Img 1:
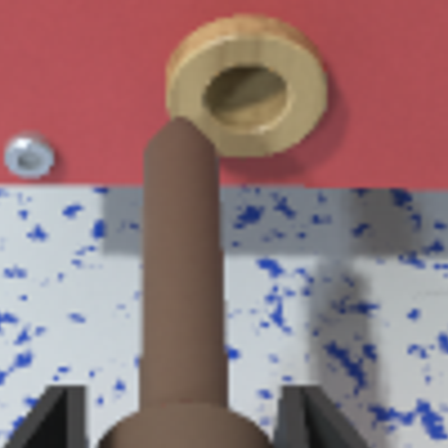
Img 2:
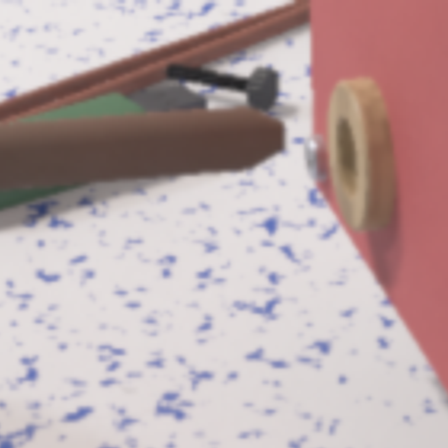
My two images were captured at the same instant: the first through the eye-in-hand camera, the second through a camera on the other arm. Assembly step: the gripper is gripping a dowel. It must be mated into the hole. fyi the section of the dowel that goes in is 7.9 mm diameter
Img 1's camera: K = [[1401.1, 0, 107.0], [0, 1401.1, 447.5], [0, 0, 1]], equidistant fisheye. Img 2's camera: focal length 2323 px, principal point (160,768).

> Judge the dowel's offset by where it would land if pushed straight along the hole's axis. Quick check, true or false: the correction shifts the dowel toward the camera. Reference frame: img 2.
True

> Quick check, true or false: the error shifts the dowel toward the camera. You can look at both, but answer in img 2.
False

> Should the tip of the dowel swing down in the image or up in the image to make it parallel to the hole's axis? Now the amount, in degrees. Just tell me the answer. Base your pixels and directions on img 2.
3° up
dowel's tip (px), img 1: (180,130)
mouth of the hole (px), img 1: (247,99)
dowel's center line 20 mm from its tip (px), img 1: (182,256)
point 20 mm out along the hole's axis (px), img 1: (261,225)
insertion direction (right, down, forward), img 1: [0.00, -0.80, 0.60]
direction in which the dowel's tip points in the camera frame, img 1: [0.03, -0.77, 0.64]
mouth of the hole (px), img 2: (346,157)
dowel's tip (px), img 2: (283,136)
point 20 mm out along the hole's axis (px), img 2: (185,179)
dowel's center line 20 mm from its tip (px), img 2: (124,147)
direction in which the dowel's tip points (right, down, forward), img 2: [0.98, -0.11, 0.14]
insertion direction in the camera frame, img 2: [0.98, -0.16, 0.13]
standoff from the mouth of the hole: 5.9 mm
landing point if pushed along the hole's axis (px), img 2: (329,129)
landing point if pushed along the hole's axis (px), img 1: (178,95)
